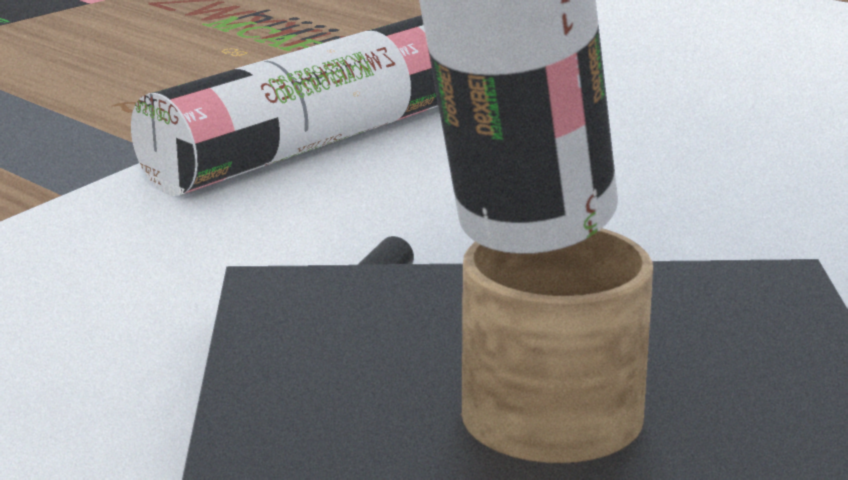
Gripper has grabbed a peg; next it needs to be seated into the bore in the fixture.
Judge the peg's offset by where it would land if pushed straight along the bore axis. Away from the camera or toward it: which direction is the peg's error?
Toward the camera.
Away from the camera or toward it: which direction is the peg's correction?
Away from the camera.
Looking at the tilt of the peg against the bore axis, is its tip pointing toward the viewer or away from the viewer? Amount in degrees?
11° away
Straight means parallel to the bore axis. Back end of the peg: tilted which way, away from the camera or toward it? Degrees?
Toward the camera, 11°
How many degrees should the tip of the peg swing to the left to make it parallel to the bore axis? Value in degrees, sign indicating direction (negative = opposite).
8
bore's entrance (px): (557, 258)
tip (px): (537, 205)
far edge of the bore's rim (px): (558, 224)
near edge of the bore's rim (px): (557, 295)
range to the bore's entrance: 20.8 cm
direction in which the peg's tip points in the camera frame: [0.16, 0.81, 0.56]
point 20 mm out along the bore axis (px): (562, 113)
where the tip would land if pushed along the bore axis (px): (536, 261)
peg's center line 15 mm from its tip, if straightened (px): (540, 94)
